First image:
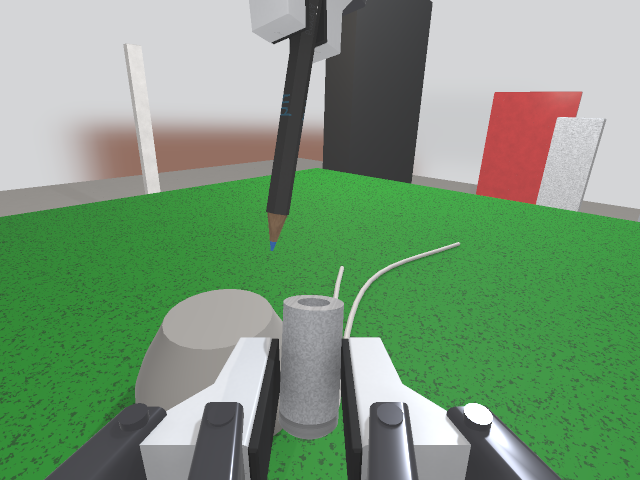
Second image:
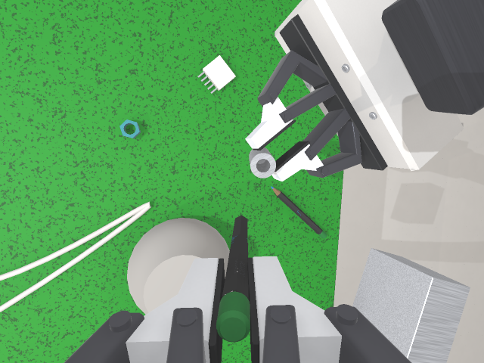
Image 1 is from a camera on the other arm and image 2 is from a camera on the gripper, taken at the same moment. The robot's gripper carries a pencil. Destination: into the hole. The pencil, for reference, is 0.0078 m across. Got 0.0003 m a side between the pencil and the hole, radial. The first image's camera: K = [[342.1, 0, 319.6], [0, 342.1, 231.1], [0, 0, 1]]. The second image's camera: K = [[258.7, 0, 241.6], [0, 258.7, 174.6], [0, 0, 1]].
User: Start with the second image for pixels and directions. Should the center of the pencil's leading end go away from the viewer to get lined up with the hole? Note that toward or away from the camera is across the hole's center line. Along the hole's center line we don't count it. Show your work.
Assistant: The second image: leading end at (241, 215), hole at (263, 165)
The first image: leading end at (271, 250), hole at (313, 302)
Let g be the gap along the axis, d the offset away from the second image's camera, and s the offset to the right in the second image
s ≈ -16.8 mm
In the second image it looks 22.8 mm out along the axis: 0.22 g + 0.95 d + 0.24 s = 22.8
In the first image it looks 16.2 mm out along the axis: 0.97 g + 0.12 d - 0.22 s = 16.2
Solving: g = 9.7 mm, d = 26.0 mm
Answer: no

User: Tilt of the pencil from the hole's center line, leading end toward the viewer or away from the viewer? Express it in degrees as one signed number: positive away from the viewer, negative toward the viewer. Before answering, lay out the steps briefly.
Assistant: If it were straight, the pencil would be seen about 23° from end-on
It's seen about 15° from end-on
Its back end leans 23 - 15 = 8° toward the viewer, so its leading end points away from the viewer
Answer: 8
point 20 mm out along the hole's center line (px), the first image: (317, 224)
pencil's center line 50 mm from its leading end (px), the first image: (295, 97)
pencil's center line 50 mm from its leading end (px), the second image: (239, 249)
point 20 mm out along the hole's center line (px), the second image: (266, 173)
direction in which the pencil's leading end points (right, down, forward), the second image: [0.02, -0.11, 0.99]
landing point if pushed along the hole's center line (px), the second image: (241, 209)
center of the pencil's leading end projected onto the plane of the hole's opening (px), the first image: (270, 279)
